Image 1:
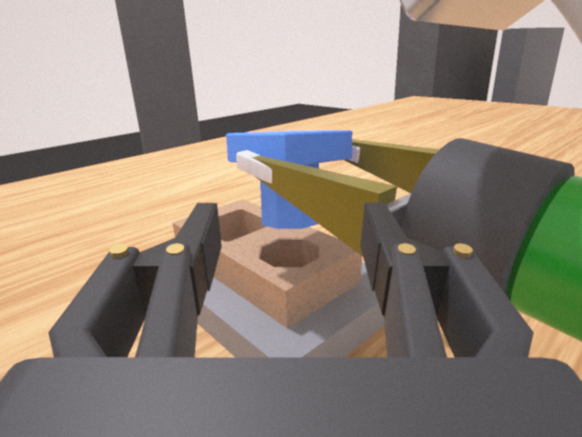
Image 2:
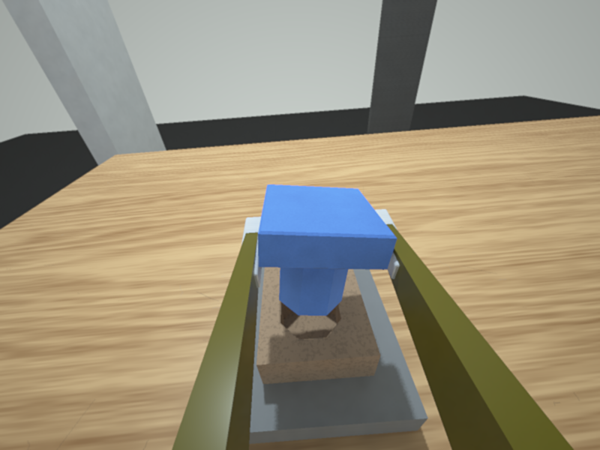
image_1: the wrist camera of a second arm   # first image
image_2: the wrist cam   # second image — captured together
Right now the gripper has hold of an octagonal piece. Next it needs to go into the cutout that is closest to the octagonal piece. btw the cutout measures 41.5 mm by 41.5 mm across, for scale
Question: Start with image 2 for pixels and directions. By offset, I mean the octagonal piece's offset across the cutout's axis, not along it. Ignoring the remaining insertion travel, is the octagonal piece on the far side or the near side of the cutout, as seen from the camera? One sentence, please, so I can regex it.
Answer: It is on the near side.

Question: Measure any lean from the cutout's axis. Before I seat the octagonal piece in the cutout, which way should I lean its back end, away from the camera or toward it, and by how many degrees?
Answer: Toward the camera, by 8 degrees.

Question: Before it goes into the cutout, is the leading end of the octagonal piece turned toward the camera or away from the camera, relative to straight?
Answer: toward

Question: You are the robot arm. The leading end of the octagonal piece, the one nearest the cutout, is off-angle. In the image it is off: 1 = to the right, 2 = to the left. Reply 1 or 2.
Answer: 2

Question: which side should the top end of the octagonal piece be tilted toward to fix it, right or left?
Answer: left
